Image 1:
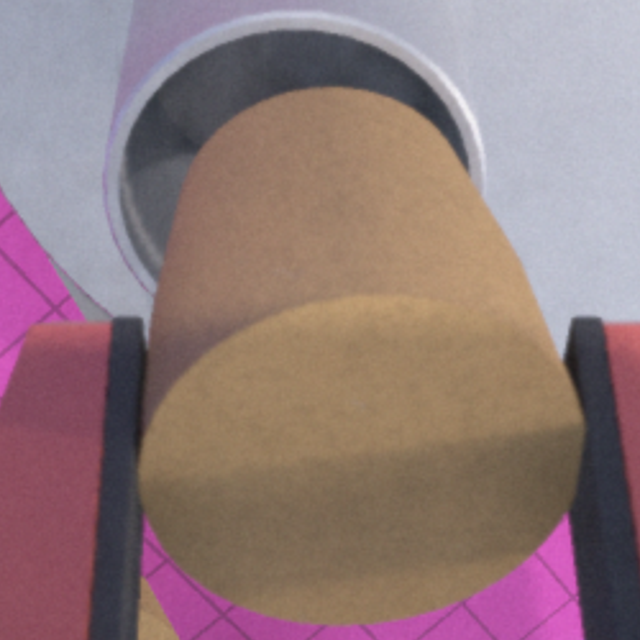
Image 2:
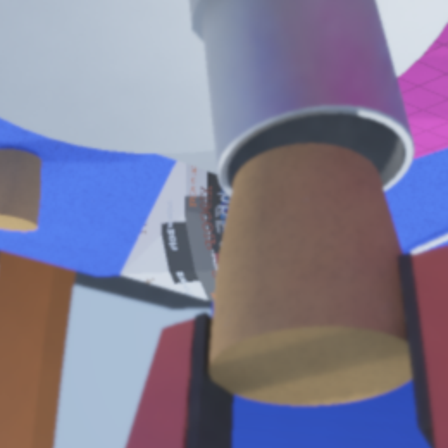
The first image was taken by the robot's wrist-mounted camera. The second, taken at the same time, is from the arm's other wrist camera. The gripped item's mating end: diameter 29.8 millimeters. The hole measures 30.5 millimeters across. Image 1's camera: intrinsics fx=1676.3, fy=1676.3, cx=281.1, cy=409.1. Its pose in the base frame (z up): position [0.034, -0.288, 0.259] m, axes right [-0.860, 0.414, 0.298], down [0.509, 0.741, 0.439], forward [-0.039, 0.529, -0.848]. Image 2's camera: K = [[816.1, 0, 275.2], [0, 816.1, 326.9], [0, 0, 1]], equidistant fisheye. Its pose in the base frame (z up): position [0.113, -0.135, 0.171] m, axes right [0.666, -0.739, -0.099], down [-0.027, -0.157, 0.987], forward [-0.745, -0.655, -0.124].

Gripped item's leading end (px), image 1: [322, 215]
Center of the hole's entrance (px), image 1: [294, 195]
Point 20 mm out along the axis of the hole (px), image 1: [296, 319]
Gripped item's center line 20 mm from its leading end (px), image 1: [345, 363]
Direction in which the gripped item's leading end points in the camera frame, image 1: [-0.07, -0.65, 0.76]
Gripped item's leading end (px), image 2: [307, 188]
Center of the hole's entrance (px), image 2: [317, 167]
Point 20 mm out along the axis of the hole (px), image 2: [336, 274]
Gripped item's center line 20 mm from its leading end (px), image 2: [312, 295]
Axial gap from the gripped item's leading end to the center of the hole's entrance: 3 mm
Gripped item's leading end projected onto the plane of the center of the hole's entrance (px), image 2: [304, 171]
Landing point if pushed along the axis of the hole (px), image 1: [321, 196]

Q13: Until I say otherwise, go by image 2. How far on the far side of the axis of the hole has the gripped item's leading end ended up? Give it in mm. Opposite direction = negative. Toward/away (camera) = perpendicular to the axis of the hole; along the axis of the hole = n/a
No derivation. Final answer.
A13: +1

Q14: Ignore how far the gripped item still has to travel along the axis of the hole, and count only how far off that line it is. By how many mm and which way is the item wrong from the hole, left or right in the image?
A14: 2 mm left

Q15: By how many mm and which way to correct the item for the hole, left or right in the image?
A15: 2 mm right

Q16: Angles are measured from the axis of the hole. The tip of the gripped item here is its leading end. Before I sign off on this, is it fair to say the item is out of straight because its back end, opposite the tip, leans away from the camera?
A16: No

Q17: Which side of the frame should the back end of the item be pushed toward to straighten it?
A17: Right

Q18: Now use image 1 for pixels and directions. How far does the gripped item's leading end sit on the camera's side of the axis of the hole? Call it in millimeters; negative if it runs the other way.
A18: 0

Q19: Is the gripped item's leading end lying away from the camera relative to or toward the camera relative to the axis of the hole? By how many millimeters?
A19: 0 mm
